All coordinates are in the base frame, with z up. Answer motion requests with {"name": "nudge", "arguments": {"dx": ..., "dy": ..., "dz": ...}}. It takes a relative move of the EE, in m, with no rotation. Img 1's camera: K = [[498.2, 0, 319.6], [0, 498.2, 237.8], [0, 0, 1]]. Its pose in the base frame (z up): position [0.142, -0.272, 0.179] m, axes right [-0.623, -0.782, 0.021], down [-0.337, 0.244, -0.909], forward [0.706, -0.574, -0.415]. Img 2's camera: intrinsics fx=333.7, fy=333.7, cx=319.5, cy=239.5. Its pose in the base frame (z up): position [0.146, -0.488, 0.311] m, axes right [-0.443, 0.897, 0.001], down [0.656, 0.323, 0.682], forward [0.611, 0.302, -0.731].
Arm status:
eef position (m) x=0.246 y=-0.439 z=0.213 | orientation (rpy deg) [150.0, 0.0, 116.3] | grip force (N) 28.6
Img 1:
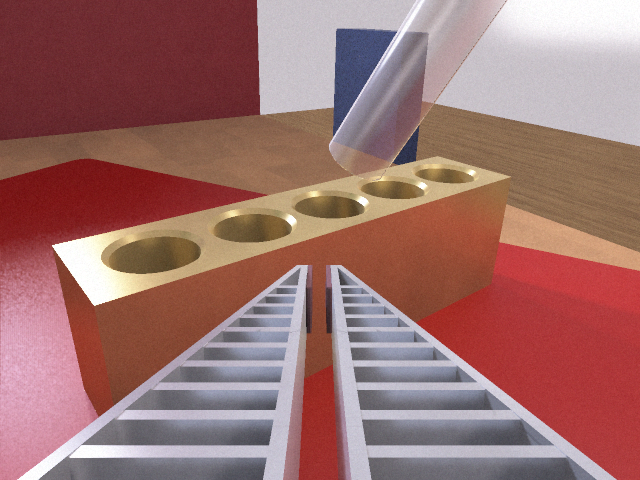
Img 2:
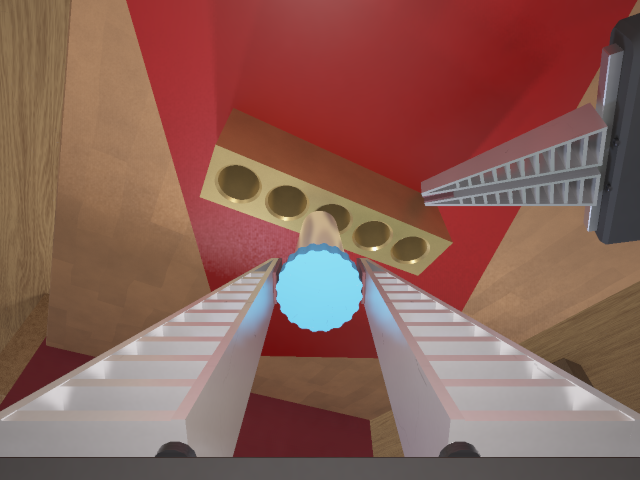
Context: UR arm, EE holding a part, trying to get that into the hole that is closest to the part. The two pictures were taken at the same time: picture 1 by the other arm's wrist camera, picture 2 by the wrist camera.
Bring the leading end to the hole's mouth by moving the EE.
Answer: {"name": "nudge", "arguments": {"dx": 0.002, "dy": 0.012, "dz": -0.017}}

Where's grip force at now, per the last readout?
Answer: 28.6 N
